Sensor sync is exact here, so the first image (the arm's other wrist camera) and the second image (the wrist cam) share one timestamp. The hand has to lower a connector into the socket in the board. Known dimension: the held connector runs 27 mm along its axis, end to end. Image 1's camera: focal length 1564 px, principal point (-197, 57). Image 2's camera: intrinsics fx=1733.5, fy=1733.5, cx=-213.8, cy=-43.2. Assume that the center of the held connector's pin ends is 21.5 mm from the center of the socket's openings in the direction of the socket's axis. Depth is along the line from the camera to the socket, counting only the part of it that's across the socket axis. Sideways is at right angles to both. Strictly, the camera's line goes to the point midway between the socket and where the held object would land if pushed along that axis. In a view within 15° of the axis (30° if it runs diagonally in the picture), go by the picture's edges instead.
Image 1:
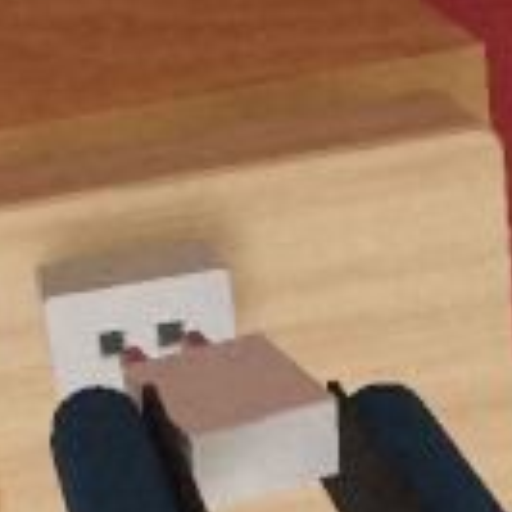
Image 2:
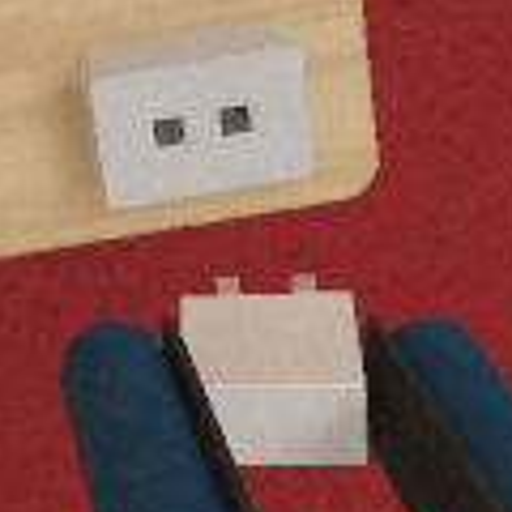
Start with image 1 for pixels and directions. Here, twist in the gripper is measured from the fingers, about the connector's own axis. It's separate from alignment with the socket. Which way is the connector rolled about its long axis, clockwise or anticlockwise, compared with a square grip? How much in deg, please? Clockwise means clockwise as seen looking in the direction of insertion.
Anticlockwise, 8°

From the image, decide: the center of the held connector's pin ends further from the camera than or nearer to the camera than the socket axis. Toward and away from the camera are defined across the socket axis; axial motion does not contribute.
Nearer

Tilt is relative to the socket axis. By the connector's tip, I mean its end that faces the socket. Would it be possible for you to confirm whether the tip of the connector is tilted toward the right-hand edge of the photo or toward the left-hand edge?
It is tilted toward the left-hand edge.
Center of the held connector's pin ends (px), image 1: (159, 348)
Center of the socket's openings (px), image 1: (142, 339)
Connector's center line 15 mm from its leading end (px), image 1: (215, 404)
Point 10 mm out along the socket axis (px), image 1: (158, 375)
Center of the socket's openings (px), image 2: (202, 128)
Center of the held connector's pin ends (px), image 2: (266, 286)
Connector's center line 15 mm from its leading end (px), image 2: (270, 359)
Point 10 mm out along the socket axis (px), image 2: (221, 161)
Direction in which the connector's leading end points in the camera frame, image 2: [0.22, -0.32, 0.92]
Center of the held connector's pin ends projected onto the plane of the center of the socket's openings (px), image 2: (220, 203)
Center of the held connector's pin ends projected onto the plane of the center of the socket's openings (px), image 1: (125, 274)
